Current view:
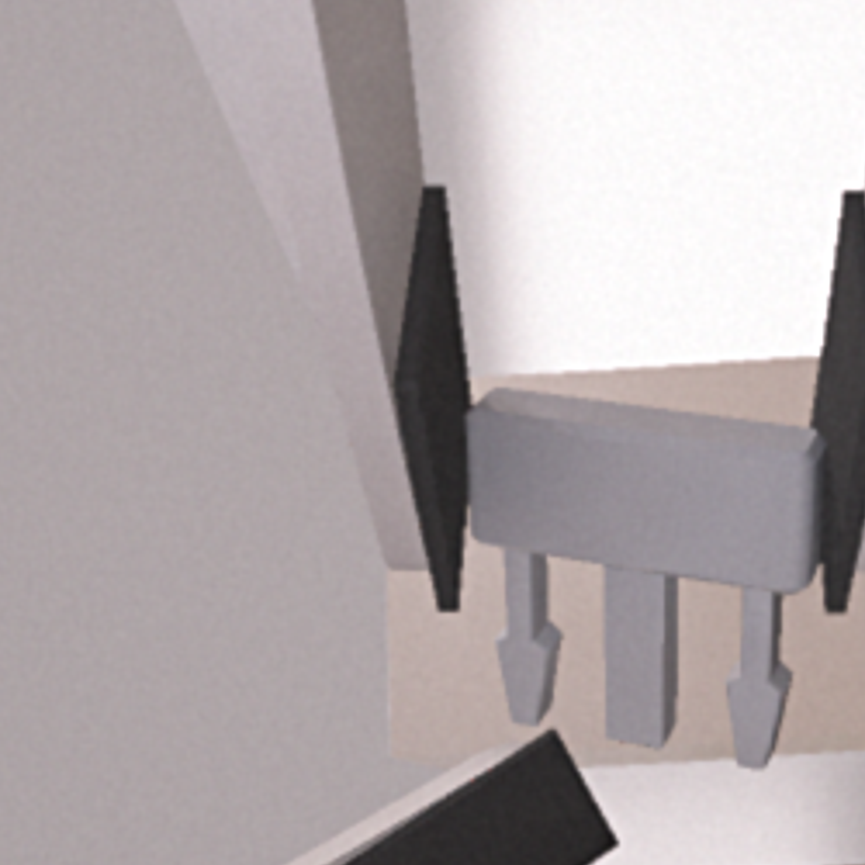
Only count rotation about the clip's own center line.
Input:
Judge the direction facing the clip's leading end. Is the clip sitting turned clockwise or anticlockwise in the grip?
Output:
Anticlockwise
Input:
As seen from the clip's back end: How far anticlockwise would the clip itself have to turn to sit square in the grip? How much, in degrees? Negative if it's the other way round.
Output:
18
